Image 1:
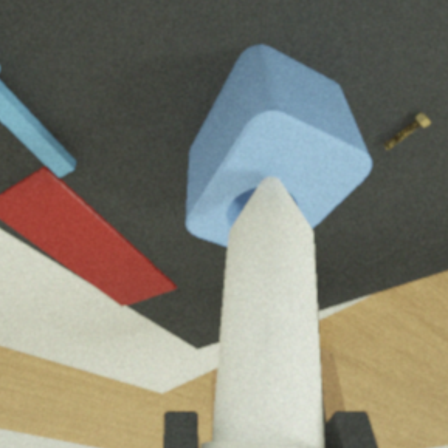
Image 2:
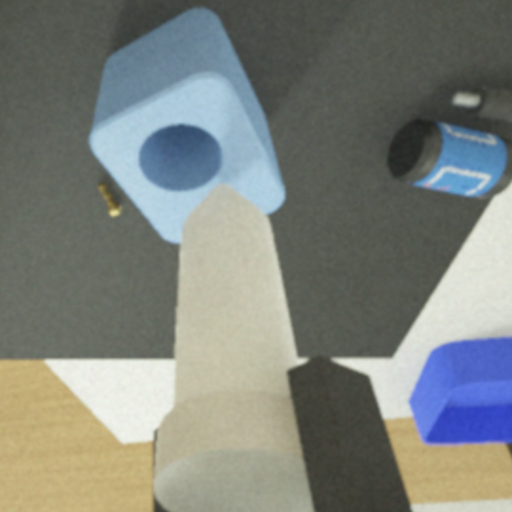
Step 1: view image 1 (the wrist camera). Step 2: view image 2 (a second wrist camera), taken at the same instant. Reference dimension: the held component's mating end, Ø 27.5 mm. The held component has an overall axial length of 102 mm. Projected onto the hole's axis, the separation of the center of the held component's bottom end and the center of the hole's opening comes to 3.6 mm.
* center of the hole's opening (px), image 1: (261, 214)
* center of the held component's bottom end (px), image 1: (270, 183)
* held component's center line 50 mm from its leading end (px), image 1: (268, 305)
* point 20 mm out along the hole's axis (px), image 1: (266, 250)
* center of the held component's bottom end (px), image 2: (222, 191)
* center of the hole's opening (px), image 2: (180, 160)
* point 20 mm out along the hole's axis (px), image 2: (181, 198)
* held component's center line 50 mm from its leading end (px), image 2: (229, 291)
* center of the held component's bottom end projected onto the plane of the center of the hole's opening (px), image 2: (221, 184)
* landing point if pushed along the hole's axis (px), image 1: (269, 177)
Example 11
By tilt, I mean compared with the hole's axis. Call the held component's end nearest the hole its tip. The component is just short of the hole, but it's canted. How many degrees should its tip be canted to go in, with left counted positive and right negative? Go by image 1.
+7°
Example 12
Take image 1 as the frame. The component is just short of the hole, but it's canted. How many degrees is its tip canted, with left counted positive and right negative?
-7°
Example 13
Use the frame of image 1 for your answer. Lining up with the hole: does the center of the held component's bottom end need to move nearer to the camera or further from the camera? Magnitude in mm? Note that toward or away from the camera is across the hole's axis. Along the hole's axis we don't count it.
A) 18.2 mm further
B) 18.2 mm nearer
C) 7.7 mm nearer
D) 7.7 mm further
A
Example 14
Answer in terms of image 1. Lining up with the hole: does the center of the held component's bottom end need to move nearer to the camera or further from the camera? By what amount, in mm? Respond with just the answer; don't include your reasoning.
further, 18.2 mm
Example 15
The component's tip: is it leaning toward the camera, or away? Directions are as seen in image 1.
toward
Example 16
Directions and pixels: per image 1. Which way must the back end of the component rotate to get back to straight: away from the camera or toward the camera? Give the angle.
Toward the camera, 6°
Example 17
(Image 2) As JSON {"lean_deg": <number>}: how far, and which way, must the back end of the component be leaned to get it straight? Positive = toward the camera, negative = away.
{"lean_deg": -9}
